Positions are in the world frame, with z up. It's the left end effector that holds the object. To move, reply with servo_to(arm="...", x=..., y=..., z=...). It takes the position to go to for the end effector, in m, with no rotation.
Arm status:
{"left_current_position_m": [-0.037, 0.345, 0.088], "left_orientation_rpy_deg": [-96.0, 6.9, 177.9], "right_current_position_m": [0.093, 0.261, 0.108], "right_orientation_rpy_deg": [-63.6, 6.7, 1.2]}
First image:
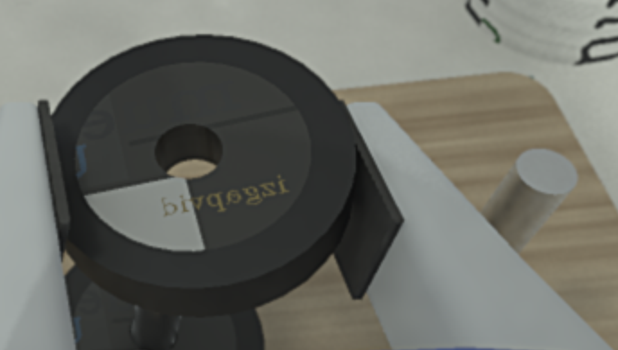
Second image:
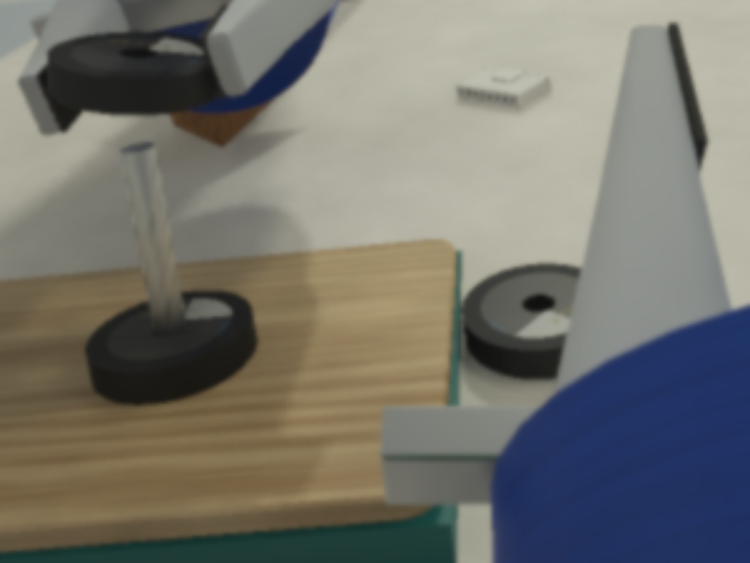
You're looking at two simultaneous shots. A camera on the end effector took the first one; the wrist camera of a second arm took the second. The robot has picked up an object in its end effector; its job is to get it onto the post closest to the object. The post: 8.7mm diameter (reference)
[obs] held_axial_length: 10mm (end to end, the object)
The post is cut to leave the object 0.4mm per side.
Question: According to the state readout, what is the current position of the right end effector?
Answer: [0.093, 0.261, 0.108]
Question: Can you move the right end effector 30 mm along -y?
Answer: servo_to(arm="right", x=0.093, y=0.231, z=0.108)
